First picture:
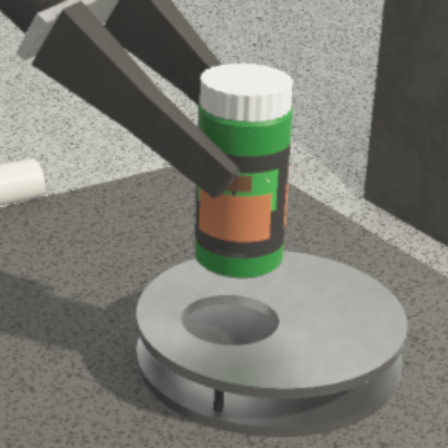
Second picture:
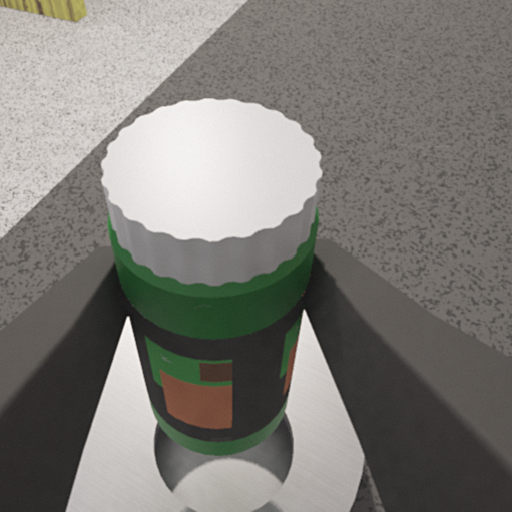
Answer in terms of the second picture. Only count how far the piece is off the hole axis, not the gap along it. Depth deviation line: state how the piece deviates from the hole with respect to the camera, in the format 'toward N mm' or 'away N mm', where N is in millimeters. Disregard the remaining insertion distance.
away 2.7 mm
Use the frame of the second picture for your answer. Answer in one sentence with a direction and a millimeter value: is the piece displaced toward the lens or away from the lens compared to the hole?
It is displaced 2.7 mm away from the lens.
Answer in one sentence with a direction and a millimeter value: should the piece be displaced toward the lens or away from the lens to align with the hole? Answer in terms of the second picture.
It should be displaced 2.7 mm toward the lens.
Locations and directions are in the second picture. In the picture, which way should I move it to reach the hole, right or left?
right
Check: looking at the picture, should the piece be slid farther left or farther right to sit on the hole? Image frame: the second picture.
Farther right
